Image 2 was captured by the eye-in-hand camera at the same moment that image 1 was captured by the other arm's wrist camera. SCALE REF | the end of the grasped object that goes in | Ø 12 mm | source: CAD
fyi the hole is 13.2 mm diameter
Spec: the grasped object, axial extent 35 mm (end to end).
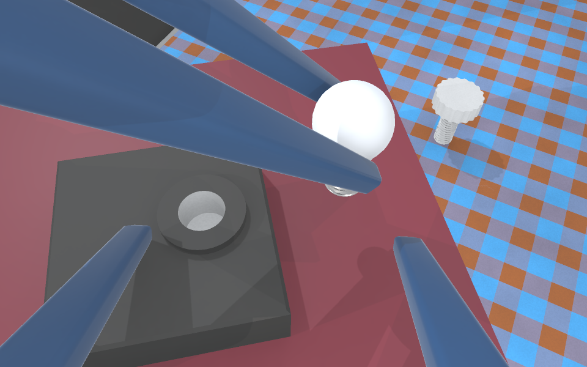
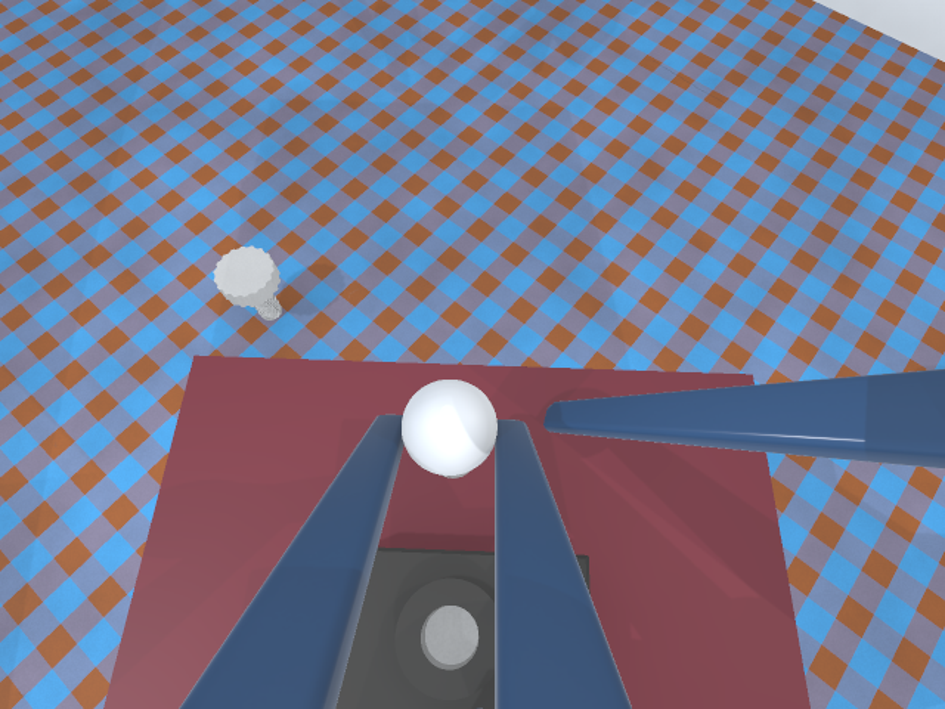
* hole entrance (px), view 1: (201, 210)
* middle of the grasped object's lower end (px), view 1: (343, 180)
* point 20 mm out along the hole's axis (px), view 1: (189, 167)
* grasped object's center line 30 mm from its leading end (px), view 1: (355, 107)
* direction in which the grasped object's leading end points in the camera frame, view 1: [-0.01, 0.57, 0.82]
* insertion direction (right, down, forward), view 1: [-0.01, 0.57, 0.82]
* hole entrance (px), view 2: (449, 636)
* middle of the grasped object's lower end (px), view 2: (453, 455)
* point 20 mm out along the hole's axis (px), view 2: (445, 642)
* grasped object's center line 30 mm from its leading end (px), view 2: (448, 419)
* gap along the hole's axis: 2 mm
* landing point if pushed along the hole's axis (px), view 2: (453, 457)
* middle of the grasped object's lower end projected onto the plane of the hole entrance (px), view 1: (343, 183)
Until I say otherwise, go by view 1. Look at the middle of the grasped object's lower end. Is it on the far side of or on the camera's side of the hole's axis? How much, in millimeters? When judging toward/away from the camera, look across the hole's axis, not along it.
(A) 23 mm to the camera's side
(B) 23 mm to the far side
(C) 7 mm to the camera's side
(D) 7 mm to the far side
D
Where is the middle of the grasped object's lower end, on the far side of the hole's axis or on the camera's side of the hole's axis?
far side
